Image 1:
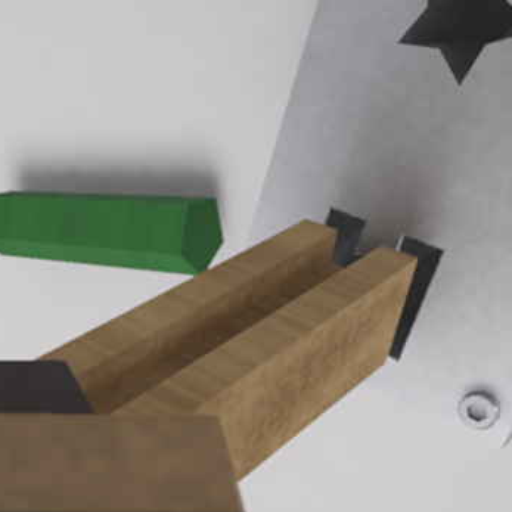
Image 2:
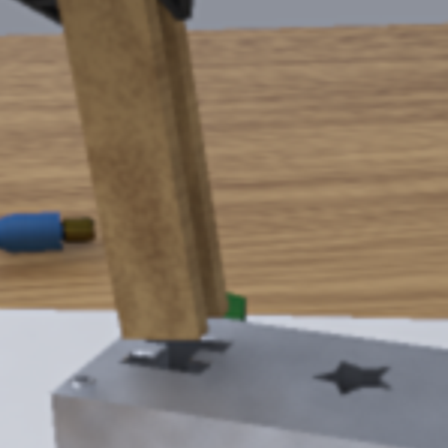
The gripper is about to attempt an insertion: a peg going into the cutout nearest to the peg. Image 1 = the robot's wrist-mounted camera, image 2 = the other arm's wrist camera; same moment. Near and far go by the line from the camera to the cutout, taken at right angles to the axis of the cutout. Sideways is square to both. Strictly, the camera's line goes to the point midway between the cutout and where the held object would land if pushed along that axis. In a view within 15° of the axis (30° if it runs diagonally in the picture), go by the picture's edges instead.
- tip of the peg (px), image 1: (345, 290)
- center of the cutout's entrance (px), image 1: (363, 283)
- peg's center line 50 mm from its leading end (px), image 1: (174, 402)
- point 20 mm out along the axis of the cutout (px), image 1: (311, 306)
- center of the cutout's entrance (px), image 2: (177, 352)
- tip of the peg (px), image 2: (176, 325)
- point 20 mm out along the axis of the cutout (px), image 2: (173, 275)
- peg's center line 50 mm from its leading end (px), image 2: (141, 121)
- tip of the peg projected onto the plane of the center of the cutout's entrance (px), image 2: (177, 352)
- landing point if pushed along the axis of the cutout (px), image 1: (363, 282)
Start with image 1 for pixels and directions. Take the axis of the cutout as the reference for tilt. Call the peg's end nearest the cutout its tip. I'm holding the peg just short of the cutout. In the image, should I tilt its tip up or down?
Down
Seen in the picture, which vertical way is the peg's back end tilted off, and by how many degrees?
Down, 5.1°
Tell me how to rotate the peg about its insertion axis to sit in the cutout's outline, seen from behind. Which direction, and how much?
Clockwise, 2.2 degrees
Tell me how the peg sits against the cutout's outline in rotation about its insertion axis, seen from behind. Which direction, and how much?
Counterclockwise, 2.2 degrees
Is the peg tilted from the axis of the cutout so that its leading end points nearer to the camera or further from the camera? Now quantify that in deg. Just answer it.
nearer, 5.0°
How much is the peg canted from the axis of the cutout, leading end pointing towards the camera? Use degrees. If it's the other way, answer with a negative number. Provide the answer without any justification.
5.0
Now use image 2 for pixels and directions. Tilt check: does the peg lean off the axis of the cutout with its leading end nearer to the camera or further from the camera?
nearer
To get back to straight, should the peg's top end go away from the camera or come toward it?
Toward
